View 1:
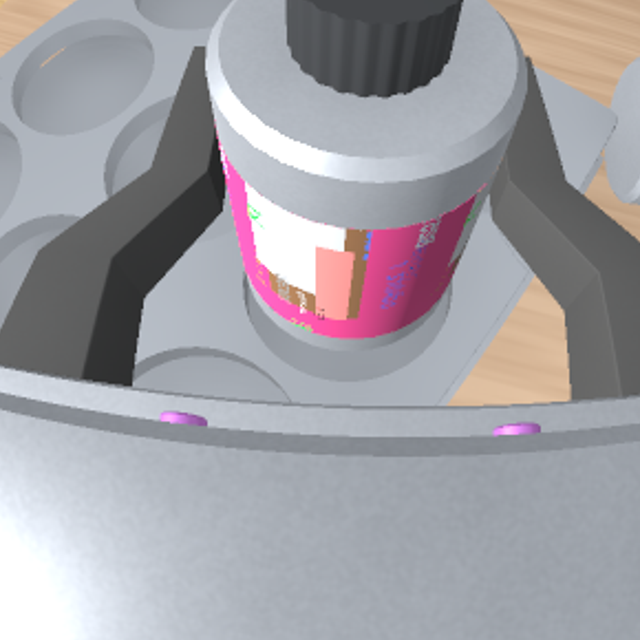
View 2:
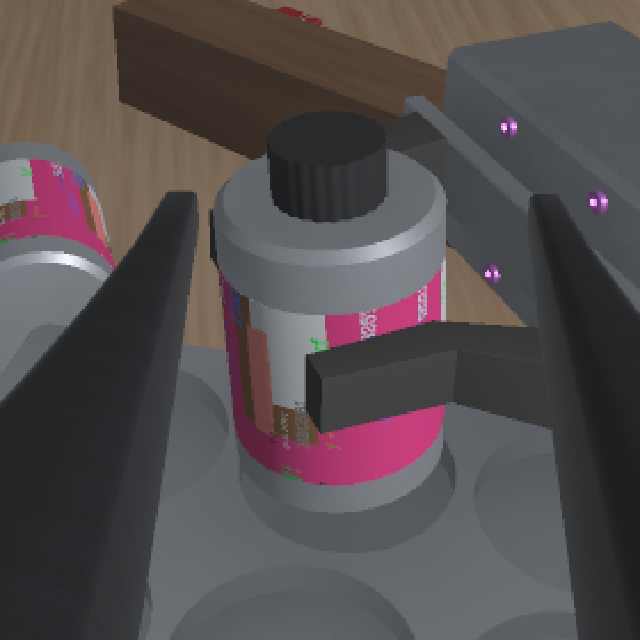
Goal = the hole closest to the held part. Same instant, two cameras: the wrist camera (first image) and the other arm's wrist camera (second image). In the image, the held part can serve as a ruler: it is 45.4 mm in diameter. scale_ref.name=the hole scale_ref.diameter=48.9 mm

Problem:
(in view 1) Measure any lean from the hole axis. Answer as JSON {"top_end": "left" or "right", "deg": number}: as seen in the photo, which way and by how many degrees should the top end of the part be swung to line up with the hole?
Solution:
{"top_end": "left", "deg": 2.5}
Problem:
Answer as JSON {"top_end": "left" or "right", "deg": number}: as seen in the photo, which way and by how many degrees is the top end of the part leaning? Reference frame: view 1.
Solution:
{"top_end": "right", "deg": 2.5}
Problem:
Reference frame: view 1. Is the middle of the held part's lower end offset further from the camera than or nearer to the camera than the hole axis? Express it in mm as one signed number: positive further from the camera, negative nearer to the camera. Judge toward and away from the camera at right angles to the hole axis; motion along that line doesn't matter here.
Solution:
2.0
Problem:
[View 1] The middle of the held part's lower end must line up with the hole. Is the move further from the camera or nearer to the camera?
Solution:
Nearer
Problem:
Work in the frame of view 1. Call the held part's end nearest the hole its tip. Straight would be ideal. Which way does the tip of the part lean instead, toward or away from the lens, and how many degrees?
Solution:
Toward the lens, 2.7°
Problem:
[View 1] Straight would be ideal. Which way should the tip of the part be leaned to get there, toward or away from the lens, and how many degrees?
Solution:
Away from the lens, 2.7°
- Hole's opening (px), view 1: (347, 279)
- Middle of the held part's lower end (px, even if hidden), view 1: (347, 257)
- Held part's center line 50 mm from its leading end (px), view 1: (363, 106)
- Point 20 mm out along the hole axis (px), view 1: (347, 241)
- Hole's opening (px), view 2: (347, 467)
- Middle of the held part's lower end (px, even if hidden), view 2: (340, 442)
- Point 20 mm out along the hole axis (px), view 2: (350, 399)
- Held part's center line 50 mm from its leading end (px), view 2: (332, 253)
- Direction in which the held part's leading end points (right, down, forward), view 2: [0.02, 0.87, 0.48]
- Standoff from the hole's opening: 8.2 mm
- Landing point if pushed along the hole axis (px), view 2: (339, 469)
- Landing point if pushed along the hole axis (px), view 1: (347, 271)
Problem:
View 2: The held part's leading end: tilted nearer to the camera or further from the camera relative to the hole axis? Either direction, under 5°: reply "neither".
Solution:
neither
